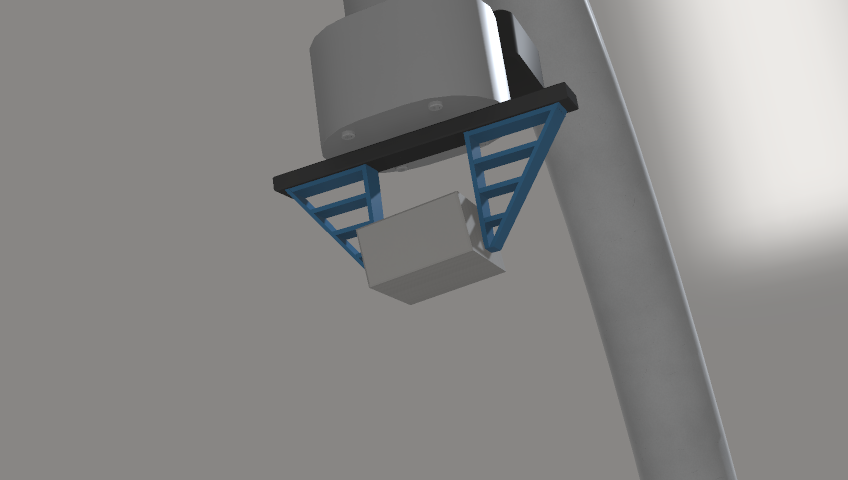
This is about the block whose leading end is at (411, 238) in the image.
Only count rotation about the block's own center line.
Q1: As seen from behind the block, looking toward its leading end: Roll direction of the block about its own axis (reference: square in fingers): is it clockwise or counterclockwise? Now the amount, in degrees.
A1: 6° clockwise
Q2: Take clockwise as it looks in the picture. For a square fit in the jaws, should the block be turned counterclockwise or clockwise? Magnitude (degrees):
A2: 6° clockwise
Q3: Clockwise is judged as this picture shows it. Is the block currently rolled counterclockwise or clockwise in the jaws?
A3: Counterclockwise
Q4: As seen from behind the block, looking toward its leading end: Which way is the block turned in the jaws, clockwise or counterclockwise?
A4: Clockwise
